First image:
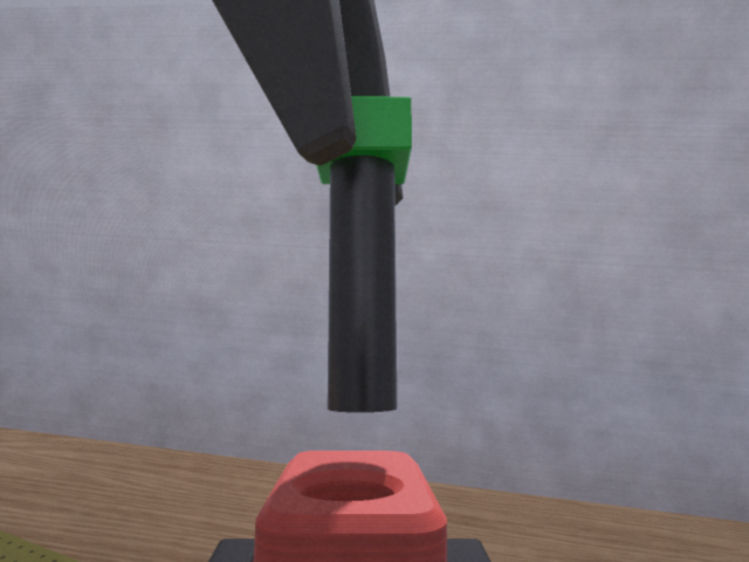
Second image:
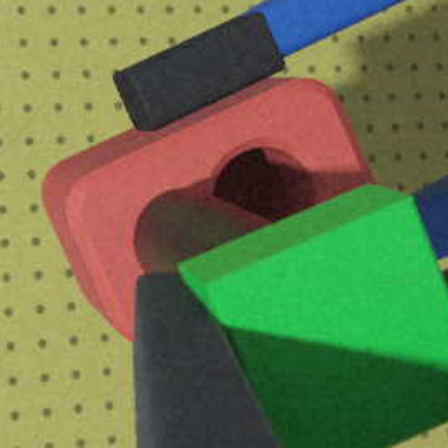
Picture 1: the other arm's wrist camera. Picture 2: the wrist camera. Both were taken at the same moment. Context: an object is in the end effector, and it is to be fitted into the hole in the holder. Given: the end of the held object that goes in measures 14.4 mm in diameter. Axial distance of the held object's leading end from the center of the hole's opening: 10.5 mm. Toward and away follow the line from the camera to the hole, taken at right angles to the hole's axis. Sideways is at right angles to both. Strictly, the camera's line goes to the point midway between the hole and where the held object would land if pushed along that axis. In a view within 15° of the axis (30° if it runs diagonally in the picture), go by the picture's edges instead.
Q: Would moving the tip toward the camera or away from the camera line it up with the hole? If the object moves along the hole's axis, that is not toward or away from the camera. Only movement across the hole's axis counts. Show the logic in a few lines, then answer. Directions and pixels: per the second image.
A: The second image: tip at x=184, y=239, hole at x=267, y=201
The first image: tip at x=362, y=408, hole at x=347, y=483
Let g be the gap along the axis, d the offset away from the second image's camera, and s the offset downward in the second image
s ≈ 9.4 mm
In the second image it looks -9.2 mm out along the axis: 0.32 g + 0.95 d - 0.07 s = -9.2
In the first image it looks 14.1 mm out along the axis: 0.97 g - 0.18 d + 0.19 s = 14.1
Solving: g = 10.4 mm, d = -12.5 mm
=> Away
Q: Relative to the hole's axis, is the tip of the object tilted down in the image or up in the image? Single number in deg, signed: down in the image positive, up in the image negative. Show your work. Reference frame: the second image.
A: Tip at x=184, y=239
50 mm back along its center line: x=303, y=314
If it were straight, that would be at x=307, y=302
The difference has a component of 12.4 px down in the image
At about 10.05 px/mm, that's 12.4 / 10.05 = 1.2 mm
Its tail end leans asin(1.2 / 50) = 1° that way, so its tip points up in the image
=> -1
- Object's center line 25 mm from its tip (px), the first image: x=362, y=287
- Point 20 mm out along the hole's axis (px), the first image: x=350, y=363
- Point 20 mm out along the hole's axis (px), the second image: x=314, y=216
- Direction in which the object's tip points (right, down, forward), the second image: [-0.08, -0.03, 1.00]
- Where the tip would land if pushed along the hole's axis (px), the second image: x=166, y=230
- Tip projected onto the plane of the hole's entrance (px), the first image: x=361, y=462
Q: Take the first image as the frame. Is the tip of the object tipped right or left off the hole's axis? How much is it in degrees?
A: Right, 1 degree
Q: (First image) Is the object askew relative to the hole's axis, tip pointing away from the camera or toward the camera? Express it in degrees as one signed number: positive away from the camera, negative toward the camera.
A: -1
